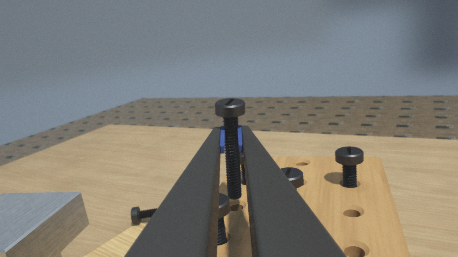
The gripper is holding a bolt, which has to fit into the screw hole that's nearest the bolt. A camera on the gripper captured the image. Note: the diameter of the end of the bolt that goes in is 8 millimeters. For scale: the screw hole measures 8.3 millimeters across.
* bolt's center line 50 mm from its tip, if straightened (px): (223, 108)
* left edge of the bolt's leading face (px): (227, 196)
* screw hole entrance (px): (235, 205)
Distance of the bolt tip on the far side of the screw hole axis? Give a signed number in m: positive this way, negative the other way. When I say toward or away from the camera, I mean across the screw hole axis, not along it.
0.0010
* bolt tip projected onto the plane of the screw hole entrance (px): (235, 204)
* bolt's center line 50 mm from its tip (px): (230, 110)
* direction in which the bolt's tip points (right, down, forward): [0.05, 0.94, 0.35]
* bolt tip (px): (234, 196)
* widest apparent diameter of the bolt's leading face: 14 px
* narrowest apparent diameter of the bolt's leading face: 7 px
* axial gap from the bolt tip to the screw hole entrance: 0.0052 m
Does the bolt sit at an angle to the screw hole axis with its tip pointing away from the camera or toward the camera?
away
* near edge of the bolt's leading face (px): (235, 199)
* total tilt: 6°
